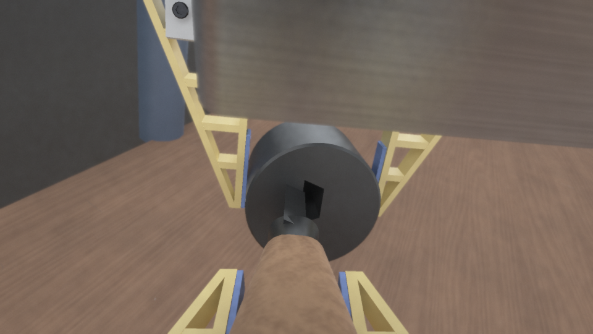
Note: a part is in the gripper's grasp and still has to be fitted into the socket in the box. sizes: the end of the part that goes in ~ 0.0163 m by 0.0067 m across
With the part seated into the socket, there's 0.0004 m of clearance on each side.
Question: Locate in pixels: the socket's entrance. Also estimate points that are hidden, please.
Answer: [311, 202]
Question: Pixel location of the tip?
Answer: [293, 205]
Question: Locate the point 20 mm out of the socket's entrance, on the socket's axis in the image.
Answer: [320, 233]
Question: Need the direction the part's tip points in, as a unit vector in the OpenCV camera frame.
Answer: [0.00, -0.35, 0.94]
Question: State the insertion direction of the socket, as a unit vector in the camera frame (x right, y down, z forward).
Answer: [-0.10, -0.37, 0.92]
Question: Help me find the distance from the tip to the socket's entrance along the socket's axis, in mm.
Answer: 0.5 mm
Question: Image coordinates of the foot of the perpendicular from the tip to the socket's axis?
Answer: [311, 203]
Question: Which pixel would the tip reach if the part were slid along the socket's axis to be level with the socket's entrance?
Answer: [293, 204]
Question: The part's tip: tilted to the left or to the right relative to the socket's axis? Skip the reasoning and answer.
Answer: right
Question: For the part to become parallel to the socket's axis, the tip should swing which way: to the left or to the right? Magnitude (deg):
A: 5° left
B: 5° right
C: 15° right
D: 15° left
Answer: A
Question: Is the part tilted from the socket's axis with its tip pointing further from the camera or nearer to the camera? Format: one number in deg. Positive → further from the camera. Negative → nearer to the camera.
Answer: 3
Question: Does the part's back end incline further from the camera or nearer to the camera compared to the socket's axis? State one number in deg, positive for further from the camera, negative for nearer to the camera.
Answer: -3
